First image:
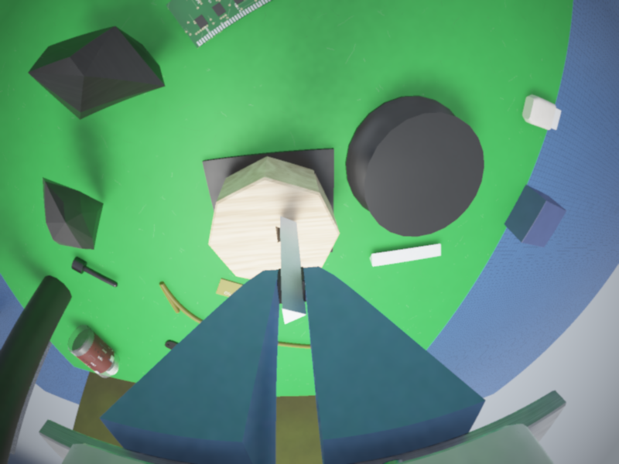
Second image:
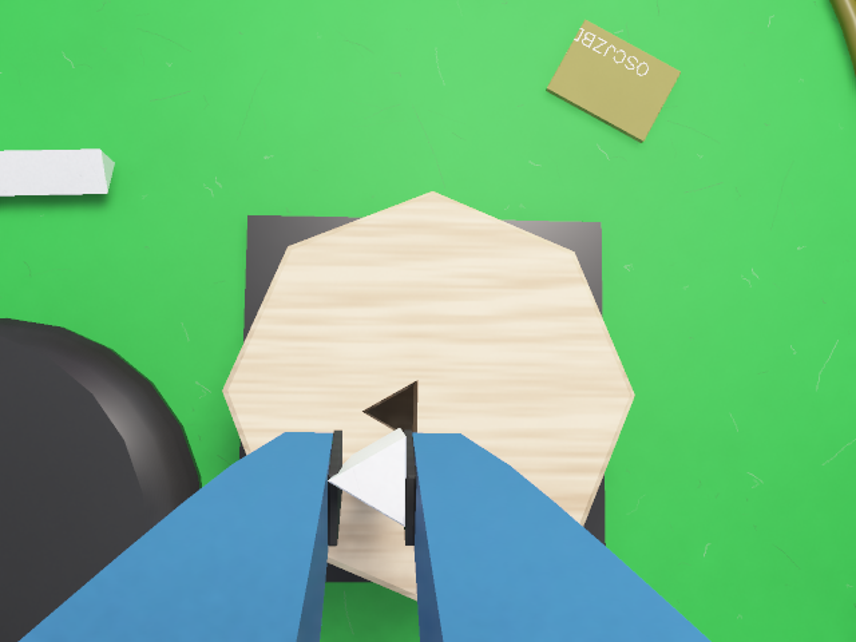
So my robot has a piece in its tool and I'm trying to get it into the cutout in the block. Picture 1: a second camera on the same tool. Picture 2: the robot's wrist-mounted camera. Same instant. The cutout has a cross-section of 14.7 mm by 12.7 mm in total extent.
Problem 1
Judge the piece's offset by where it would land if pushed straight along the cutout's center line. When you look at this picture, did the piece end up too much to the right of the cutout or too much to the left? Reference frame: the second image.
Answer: left
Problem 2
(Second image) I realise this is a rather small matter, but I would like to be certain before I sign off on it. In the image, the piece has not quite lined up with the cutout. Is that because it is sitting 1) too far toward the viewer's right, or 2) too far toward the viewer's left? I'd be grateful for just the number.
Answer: 2
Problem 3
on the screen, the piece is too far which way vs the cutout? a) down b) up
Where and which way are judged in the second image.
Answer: a
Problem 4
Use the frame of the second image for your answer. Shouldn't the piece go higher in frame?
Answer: Yes
